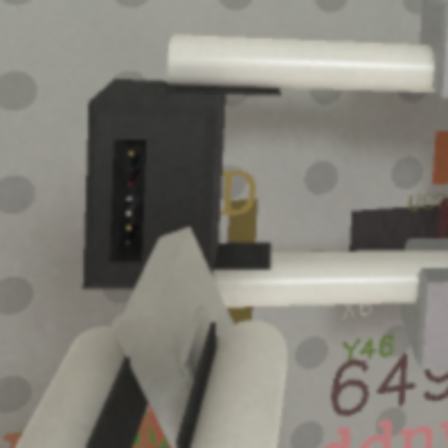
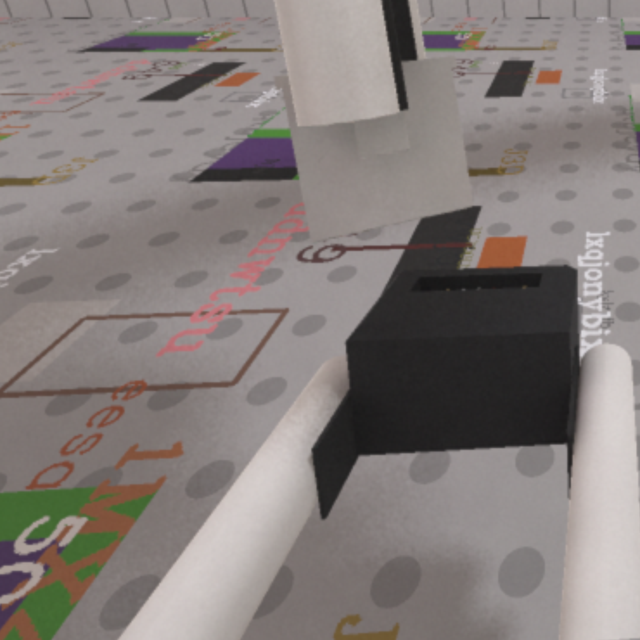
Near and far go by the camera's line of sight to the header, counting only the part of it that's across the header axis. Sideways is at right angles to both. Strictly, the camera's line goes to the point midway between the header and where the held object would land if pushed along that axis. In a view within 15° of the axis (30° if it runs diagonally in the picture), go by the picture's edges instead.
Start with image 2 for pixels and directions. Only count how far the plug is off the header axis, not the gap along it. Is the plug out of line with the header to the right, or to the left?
left
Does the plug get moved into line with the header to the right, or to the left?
right
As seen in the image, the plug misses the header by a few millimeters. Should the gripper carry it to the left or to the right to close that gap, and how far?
To the right, 13.1 mm
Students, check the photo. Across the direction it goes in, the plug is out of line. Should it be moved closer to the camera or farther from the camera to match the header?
Farther
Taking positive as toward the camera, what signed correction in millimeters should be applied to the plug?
-13.3 mm
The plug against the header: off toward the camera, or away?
toward the camera
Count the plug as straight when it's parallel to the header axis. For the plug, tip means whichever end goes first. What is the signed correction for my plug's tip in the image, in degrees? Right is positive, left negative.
-5°
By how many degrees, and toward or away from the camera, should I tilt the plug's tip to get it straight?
6 degrees, away from the camera.
